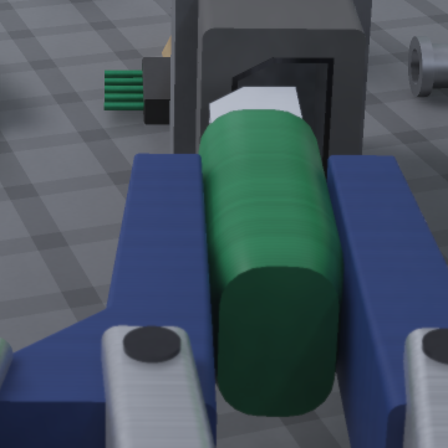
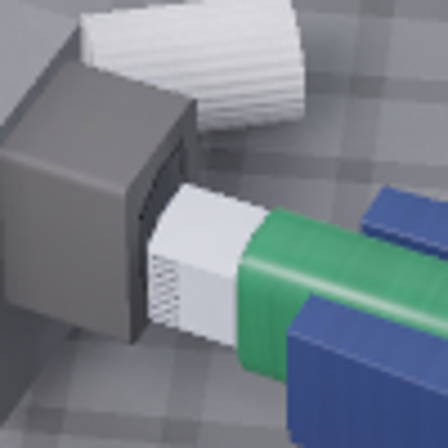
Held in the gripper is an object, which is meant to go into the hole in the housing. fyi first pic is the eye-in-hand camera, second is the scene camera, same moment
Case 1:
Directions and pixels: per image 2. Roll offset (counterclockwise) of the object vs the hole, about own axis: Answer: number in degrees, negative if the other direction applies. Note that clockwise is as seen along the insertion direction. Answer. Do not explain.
0

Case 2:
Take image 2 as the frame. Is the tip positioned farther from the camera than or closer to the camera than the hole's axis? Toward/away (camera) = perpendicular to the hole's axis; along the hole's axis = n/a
Closer

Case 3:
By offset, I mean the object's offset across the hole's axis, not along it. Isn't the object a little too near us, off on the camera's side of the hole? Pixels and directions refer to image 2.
Yes

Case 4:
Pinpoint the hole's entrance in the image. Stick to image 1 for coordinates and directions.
(280, 122)

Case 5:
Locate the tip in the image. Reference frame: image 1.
(250, 142)

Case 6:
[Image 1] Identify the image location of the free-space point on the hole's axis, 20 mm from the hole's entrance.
(294, 198)

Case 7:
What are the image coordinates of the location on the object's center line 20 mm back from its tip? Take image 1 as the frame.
(261, 222)

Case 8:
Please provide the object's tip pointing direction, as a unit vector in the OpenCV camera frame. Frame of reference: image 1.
[0.00, -0.38, 0.92]

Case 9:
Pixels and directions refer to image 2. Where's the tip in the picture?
(166, 257)

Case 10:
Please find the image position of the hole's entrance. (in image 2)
(163, 221)

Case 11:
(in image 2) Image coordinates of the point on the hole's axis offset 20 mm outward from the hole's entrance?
(322, 273)

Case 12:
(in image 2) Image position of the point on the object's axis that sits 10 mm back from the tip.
(245, 283)

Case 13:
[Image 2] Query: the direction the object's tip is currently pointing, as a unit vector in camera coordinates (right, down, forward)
[-0.85, -0.19, 0.48]

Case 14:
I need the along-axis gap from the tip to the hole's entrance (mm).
2

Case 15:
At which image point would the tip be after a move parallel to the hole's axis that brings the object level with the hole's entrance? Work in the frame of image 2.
(150, 252)

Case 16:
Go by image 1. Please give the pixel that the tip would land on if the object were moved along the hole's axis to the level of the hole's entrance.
(249, 135)
